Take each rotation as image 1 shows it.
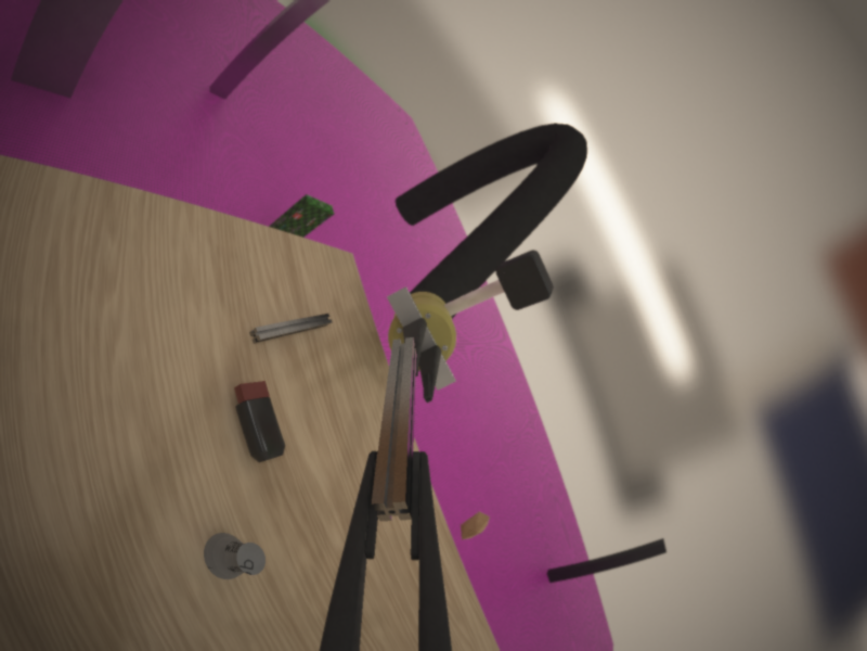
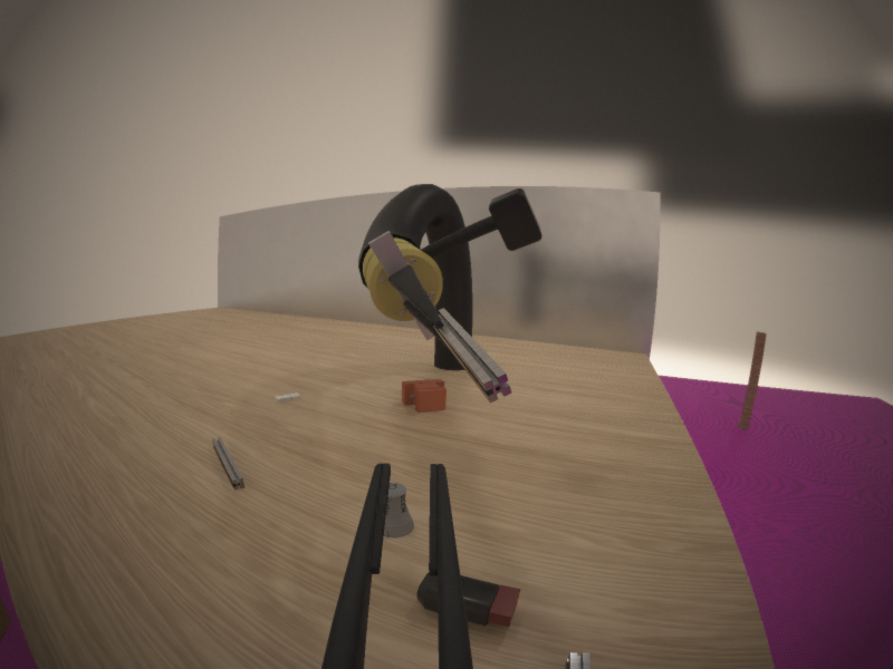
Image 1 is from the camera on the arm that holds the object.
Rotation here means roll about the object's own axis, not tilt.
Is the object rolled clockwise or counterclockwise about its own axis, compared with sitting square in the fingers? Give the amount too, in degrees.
9 deg counterclockwise
